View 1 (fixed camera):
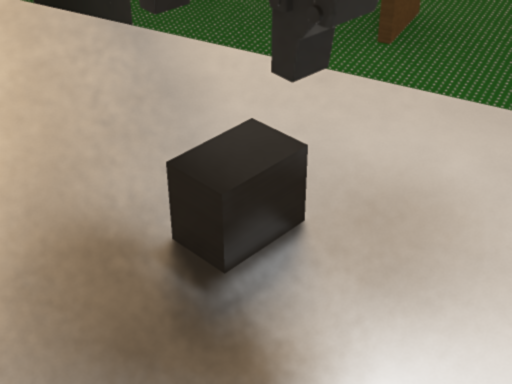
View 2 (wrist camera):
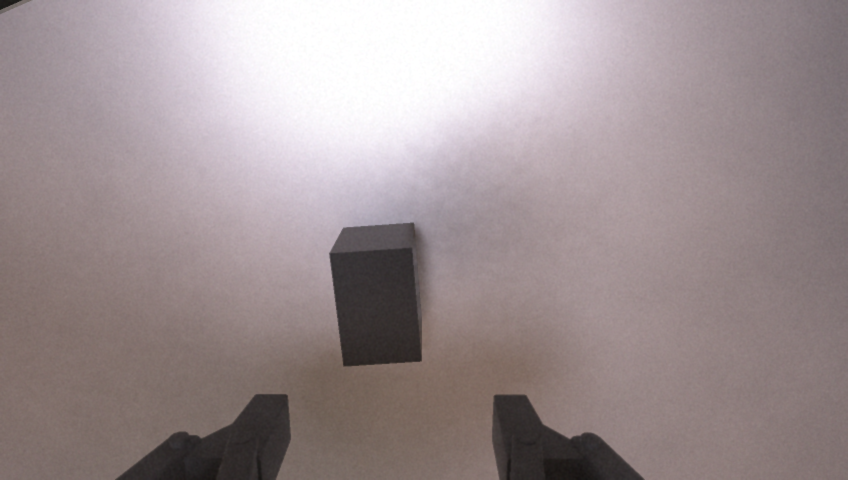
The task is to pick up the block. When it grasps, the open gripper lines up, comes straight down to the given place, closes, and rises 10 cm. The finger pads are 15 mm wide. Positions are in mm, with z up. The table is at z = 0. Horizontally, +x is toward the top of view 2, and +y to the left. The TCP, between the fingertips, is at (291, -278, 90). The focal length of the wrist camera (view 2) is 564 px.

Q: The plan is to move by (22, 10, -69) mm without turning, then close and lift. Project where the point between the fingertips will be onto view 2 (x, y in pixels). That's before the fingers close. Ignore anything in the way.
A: (375, 266)

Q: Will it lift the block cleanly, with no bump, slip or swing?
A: Yes.
